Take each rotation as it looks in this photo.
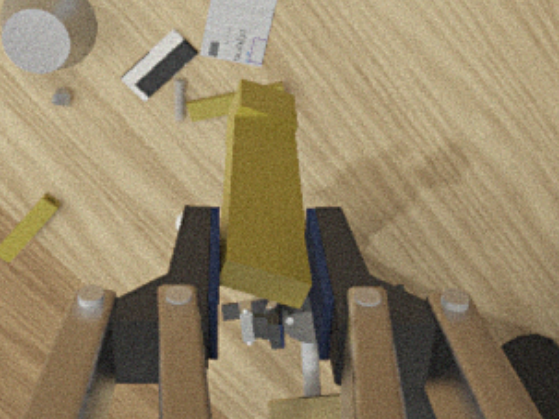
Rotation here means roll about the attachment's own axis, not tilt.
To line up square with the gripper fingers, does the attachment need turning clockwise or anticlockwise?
Anticlockwise

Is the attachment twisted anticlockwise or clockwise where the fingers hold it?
Clockwise
